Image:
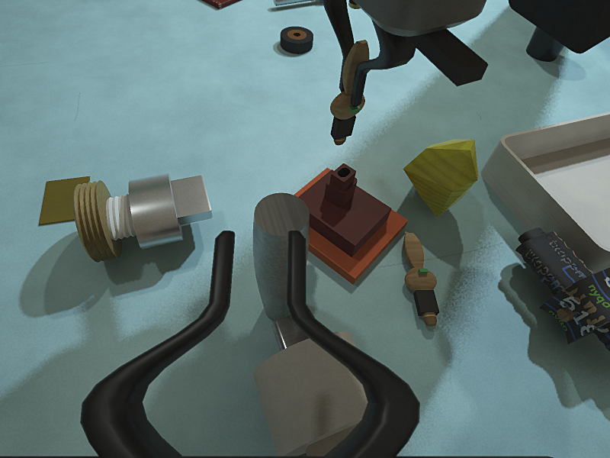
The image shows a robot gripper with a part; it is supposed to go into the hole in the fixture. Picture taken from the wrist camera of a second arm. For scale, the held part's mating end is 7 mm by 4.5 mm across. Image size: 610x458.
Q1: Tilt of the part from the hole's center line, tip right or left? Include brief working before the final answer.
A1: Tip at (339, 143)
50 mm back along its center line: (356, 64)
If it were straight, that would be at (354, 58)
The difference has a component of 3.3 px right
At about 2.22 px/mm, that's 3.3 / 2.22 = 1.5 mm
Its top leans asin(1.5 / 50) = 2° that way, so its tip points left
So: Left
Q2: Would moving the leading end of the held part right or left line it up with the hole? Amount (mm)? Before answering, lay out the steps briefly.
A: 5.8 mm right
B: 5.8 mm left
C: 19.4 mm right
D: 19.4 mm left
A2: Tip at (339, 143), hole at (343, 172)
Gap along the axis ≈ 15.7 mm
Pushed straight in, it lands at (335, 163)
Its miss has a component of 10.0 px left
Scale that way ≈ 1.71 px/mm
Offset = 10.0 / 1.71 = 5.8 mm
So: A
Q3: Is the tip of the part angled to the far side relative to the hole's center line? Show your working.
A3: Tip at (339, 143)
50 mm back along its center line: (356, 64)
If it were straight, that would be at (354, 58)
The difference has a component of 5.4 px to the near side
At about 1.2 px/mm, that's 5.4 / 1.2 = 4.5 mm
Its top leans asin(4.5 / 50) = 5° that way, so its tip points to the far side
So: Yes
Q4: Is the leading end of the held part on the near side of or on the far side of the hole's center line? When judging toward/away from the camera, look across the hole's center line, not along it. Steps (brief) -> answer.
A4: Tip at (339, 143), hole at (343, 172)
Gap along the axis ≈ 15.7 mm
Pushed straight in, it lands at (335, 163)
Its miss has a component of 7.3 px to the far side
Scale that way ≈ 1.2 px/mm
Offset = 7.3 / 1.2 = 6.1 mm
So: Far side
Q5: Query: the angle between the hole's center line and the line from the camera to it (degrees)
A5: 46 degrees
